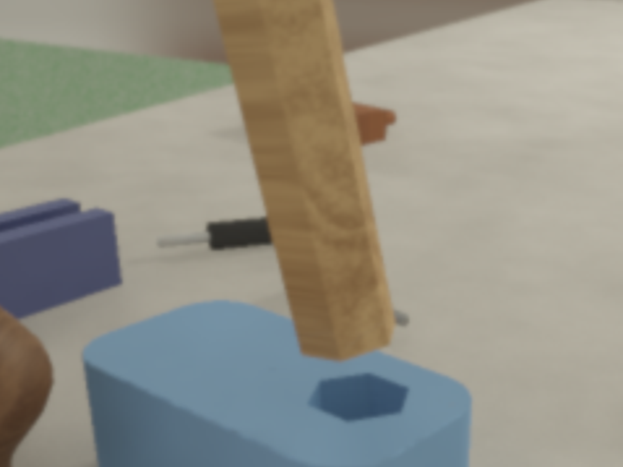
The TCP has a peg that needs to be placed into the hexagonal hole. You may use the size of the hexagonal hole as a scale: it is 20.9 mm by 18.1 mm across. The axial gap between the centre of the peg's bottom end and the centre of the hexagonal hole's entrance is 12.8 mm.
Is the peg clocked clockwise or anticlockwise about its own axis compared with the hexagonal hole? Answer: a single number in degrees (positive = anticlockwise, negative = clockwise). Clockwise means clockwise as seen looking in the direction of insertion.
+3

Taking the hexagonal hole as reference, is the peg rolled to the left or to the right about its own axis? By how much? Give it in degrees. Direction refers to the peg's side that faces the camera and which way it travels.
right, 3°

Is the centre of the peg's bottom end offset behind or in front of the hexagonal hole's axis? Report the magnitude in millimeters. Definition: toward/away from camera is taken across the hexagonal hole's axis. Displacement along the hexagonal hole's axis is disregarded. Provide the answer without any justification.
in front, 1.5 mm

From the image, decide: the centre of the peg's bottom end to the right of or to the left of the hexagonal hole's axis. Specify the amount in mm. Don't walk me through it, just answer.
left, 1.8 mm

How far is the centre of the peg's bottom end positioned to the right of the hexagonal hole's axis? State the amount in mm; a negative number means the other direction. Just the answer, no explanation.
-1.8

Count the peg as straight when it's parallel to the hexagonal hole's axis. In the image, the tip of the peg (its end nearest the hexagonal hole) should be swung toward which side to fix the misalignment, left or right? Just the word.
left

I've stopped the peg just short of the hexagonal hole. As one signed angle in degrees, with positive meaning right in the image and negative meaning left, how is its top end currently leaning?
-11°

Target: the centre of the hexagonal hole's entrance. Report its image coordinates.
[359, 396]

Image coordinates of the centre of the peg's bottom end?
[349, 339]

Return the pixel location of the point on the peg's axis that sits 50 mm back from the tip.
[288, 62]

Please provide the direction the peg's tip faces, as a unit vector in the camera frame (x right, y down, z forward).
[0.14, 0.88, 0.46]
